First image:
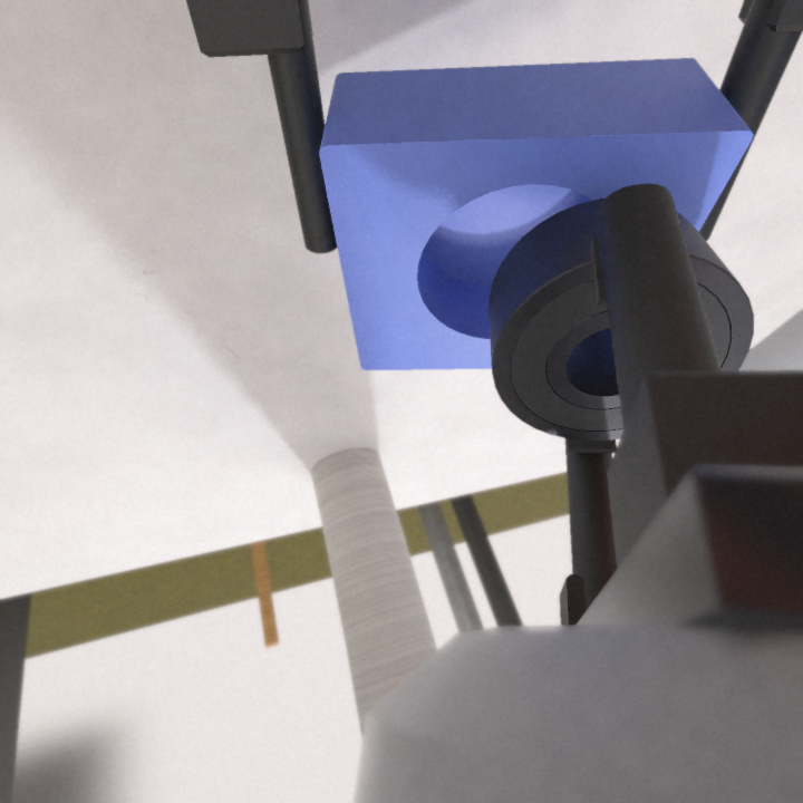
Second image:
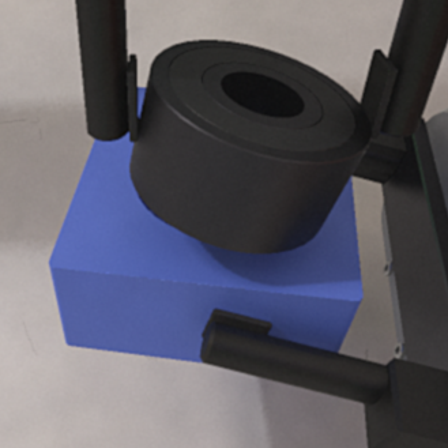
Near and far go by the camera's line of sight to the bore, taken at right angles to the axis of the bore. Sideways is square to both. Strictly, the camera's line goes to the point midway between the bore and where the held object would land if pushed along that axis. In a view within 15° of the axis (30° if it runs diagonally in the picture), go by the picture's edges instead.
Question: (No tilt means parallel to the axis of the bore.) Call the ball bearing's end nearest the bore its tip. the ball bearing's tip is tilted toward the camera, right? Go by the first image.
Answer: no
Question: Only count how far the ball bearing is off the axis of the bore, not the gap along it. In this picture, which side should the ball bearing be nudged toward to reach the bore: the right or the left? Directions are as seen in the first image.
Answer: It should be nudged toward the left.
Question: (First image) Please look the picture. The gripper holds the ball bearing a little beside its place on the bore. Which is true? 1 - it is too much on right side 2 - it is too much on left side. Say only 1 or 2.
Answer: 1
